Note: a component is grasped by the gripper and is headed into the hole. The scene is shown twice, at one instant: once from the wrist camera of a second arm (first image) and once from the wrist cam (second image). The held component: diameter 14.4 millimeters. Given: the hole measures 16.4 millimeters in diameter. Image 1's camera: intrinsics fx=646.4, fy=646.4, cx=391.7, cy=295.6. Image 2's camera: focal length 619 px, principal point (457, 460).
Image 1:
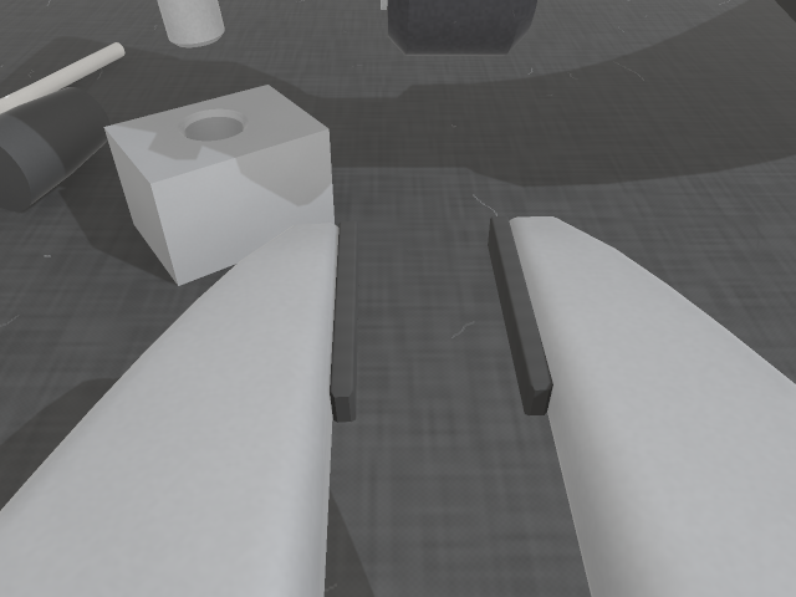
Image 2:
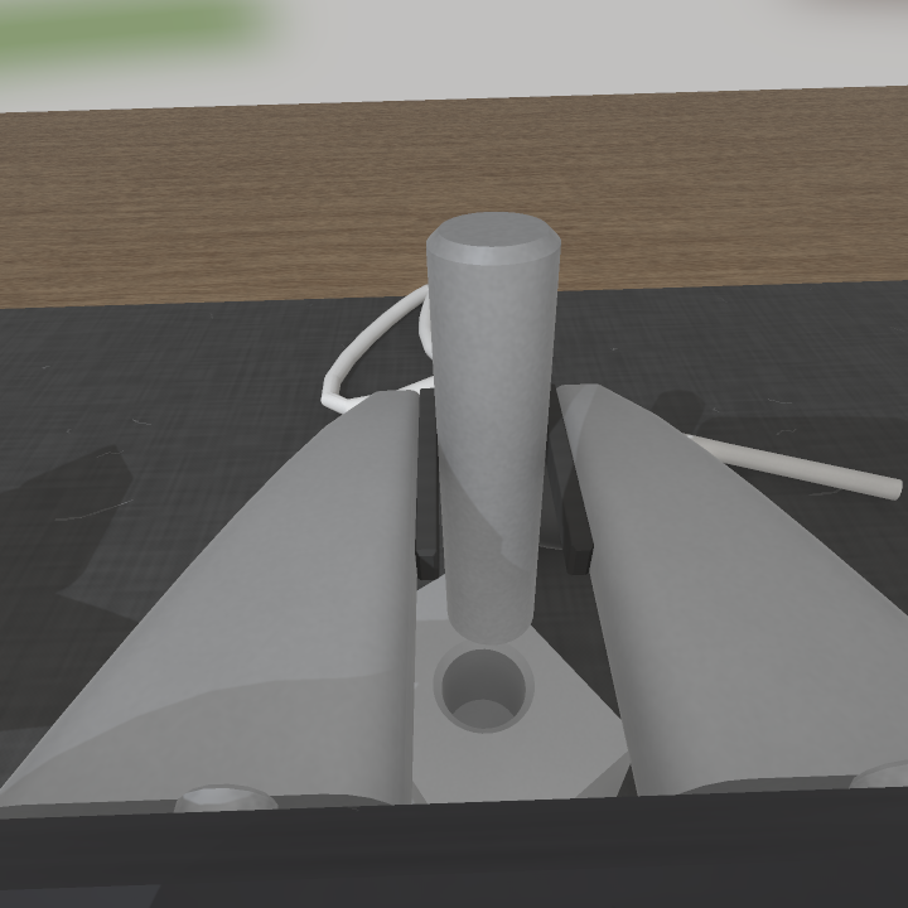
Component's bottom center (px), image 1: (198, 39)
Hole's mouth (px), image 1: (213, 124)
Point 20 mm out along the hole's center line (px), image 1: (199, 53)
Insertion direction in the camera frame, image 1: [-0.01, 0.75, 0.66]
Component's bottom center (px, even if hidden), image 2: (490, 613)
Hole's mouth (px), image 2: (483, 682)
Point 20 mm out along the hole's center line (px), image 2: (484, 625)
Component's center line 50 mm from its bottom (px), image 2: (492, 343)
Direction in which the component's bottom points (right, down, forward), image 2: [0.03, 0.79, 0.61]
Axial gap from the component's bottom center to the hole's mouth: 23.4 mm
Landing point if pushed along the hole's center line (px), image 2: (488, 682)
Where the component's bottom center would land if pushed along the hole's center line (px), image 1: (213, 122)
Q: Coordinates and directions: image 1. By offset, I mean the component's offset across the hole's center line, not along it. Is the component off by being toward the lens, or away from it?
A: Away from the lens, 0.9 mm.
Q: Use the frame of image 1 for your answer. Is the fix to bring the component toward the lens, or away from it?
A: Toward the lens, 0.9 mm.
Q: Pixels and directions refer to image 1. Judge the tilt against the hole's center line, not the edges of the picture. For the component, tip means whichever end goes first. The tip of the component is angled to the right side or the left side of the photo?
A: It is angled to the right side.
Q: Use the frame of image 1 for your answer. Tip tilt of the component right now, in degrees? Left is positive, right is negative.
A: -5°
